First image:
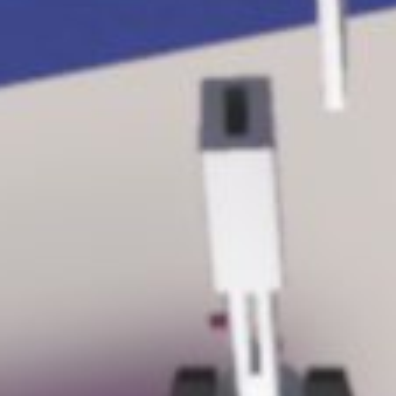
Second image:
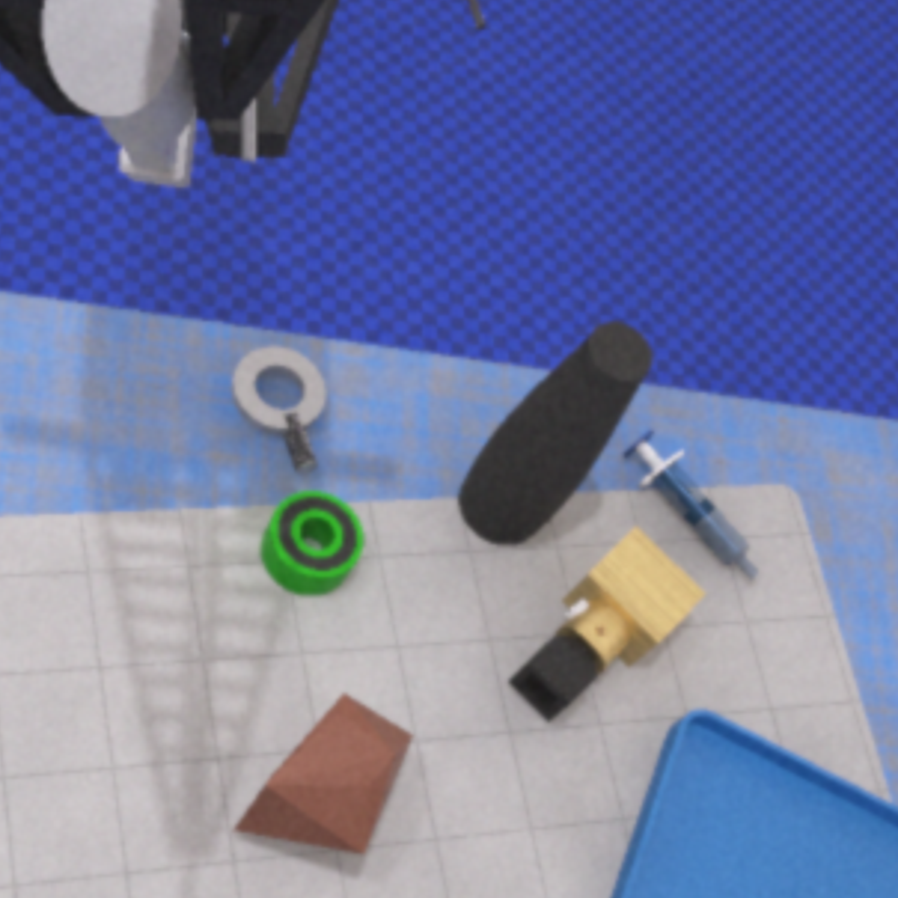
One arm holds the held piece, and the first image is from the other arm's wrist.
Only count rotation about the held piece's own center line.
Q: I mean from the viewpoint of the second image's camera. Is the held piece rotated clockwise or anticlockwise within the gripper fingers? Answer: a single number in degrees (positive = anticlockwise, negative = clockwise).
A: -6
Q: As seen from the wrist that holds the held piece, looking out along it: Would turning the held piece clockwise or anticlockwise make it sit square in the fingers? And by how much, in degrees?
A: anticlockwise, 6°
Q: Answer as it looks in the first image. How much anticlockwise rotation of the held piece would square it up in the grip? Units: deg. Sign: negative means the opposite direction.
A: -6
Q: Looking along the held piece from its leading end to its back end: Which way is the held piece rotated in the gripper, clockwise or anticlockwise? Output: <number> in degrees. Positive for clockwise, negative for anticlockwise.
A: -6
